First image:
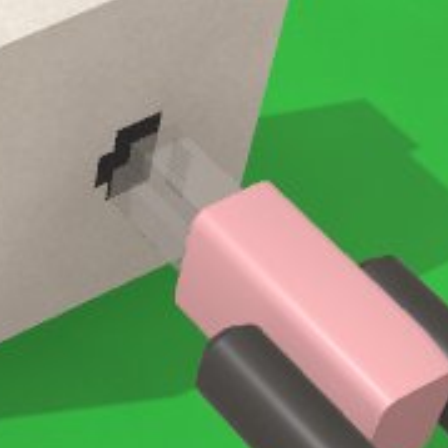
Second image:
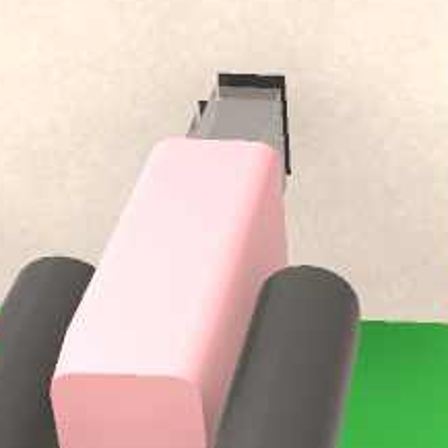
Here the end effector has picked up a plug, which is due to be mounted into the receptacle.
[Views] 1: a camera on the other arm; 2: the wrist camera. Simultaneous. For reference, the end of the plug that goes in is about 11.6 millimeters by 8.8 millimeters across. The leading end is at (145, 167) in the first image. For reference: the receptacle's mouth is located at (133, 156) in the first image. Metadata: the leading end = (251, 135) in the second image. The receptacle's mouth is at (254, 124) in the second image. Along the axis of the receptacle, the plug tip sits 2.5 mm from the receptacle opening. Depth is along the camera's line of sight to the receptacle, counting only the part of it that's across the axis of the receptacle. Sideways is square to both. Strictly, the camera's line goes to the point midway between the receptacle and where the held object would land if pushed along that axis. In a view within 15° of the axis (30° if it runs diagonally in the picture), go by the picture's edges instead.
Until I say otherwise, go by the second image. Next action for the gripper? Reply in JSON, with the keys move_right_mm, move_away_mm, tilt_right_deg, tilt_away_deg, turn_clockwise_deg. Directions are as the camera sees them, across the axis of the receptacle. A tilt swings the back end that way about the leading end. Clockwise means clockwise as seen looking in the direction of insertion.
{"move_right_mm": -0.1, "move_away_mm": 0.1, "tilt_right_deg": 0, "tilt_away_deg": 0, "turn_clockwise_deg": 0}
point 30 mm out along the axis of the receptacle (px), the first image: (283, 308)
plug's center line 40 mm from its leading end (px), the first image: (353, 377)
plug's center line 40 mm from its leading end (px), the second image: (161, 380)
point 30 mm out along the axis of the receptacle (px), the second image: (192, 291)
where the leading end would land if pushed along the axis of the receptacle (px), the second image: (256, 124)
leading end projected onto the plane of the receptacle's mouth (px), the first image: (134, 155)
